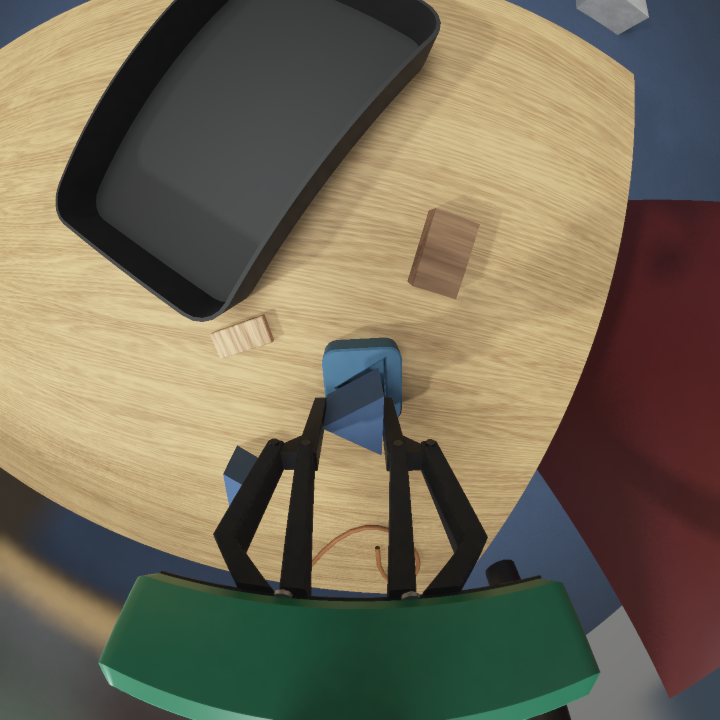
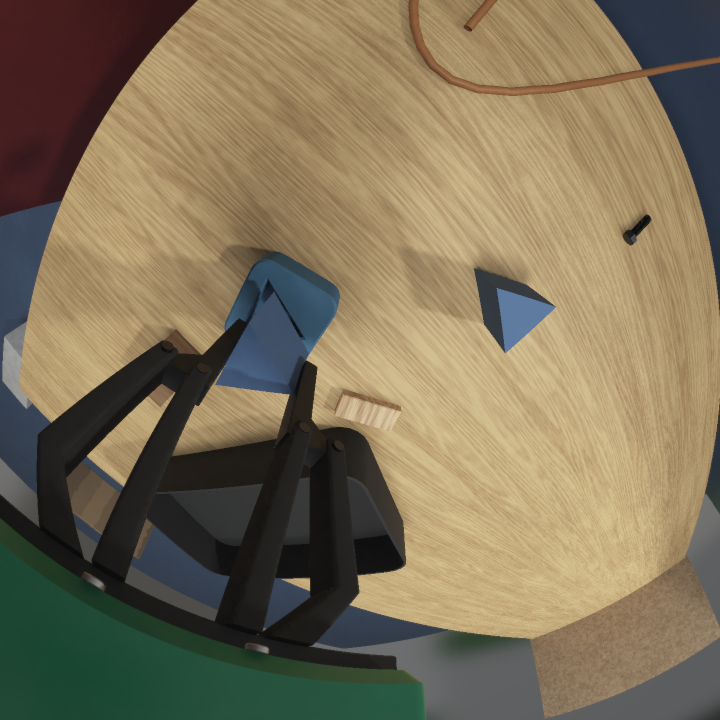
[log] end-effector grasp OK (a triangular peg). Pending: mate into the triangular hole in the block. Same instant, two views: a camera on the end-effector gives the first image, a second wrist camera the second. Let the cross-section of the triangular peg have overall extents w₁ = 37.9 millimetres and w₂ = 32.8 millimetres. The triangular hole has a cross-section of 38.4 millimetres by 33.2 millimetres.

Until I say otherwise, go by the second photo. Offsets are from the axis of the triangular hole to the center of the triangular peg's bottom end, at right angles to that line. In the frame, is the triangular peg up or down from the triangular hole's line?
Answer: It's down from the line in the frame.

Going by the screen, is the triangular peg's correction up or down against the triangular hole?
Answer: The correction is up on the screen.

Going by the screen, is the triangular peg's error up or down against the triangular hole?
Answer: The error is down on the screen.

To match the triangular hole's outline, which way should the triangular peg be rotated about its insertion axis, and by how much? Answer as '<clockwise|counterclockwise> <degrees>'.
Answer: counterclockwise 3

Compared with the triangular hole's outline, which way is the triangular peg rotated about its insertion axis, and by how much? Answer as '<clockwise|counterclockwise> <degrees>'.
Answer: clockwise 3

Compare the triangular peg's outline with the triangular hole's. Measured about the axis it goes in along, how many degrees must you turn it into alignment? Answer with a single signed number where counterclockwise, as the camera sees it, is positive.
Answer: +3 degrees

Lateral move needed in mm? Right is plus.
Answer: -5.5 mm

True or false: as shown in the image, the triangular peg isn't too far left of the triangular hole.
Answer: True
